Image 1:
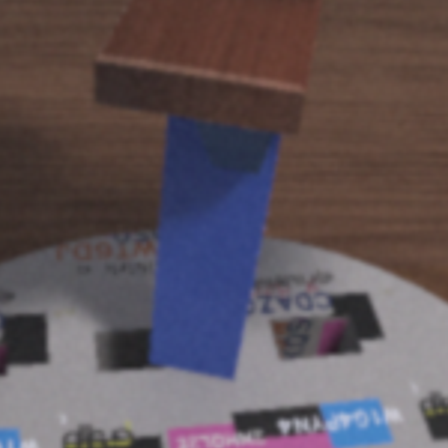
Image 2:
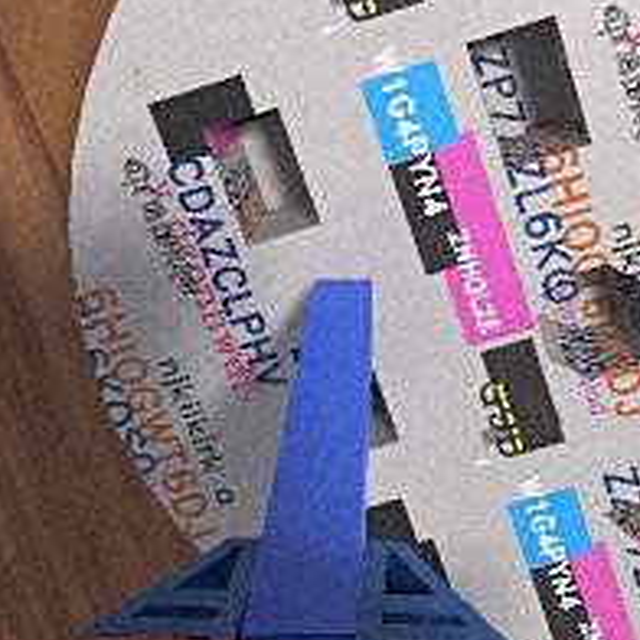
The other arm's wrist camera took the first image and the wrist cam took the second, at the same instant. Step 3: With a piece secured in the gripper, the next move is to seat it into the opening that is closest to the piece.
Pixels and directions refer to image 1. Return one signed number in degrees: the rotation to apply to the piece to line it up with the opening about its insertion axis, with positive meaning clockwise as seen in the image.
-20

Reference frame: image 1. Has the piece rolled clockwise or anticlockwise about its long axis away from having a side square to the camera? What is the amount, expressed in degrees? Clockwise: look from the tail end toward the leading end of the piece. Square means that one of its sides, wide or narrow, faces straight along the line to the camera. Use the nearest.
clockwise, 5°

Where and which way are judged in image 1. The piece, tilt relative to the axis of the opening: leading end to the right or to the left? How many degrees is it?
left, 1°

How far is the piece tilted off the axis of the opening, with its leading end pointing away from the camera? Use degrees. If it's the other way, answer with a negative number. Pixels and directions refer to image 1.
3

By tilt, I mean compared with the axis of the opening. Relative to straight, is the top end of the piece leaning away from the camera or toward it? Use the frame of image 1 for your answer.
It leans 3 degrees toward the camera.

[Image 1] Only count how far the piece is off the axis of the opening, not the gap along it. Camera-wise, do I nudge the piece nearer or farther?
farther

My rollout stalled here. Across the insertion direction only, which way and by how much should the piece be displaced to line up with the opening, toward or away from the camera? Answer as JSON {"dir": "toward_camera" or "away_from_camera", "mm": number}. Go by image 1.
{"dir": "away_from_camera", "mm": 1.6}

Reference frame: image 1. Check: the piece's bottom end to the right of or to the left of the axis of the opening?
right

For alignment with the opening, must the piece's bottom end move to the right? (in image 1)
no

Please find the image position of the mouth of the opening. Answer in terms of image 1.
[143, 348]

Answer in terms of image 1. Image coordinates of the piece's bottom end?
[195, 355]

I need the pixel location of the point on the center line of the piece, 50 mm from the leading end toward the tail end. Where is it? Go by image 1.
[215, 203]

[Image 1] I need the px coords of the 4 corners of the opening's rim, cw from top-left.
[93, 331], [187, 325], [195, 365], [97, 372]

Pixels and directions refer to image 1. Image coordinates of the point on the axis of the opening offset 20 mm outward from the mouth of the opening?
[145, 291]

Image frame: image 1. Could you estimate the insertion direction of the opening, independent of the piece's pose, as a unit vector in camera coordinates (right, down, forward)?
[-0.08, 0.74, 0.67]

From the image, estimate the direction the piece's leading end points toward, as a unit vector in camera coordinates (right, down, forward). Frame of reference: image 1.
[-0.09, 0.70, 0.71]

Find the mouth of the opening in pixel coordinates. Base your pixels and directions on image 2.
[346, 396]

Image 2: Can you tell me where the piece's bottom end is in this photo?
[343, 333]

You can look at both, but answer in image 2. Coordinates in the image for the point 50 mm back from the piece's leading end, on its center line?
[324, 504]

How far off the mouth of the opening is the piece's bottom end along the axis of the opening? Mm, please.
0.7 mm

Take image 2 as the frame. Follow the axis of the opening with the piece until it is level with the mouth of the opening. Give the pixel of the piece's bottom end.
[344, 331]

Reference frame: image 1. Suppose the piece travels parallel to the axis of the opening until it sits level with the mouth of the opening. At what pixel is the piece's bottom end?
[195, 357]
